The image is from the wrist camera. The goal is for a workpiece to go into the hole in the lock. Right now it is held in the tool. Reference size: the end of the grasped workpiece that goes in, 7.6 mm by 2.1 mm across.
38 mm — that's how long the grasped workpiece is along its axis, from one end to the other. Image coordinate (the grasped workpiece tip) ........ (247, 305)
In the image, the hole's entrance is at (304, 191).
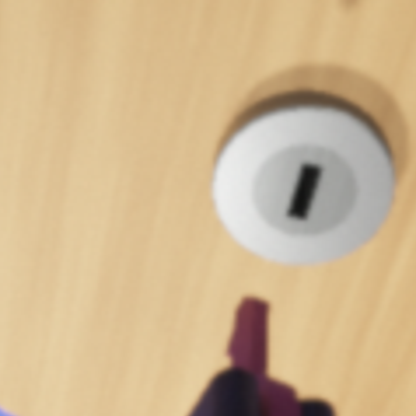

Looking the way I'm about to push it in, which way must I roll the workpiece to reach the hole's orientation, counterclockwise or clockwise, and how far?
Counterclockwise, 13°.
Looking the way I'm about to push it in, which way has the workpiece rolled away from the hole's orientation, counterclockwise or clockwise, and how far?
Clockwise, 13°.
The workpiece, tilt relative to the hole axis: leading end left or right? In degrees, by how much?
2° right
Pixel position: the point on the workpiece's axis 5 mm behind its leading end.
(246, 333)
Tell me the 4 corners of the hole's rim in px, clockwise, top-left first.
(302, 161), (324, 166), (306, 221), (285, 216)
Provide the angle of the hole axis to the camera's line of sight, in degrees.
33
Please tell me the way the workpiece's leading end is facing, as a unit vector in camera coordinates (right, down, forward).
[0.00, -0.72, 0.70]
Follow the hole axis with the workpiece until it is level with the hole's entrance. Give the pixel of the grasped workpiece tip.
(248, 199)
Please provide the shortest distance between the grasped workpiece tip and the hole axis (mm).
7
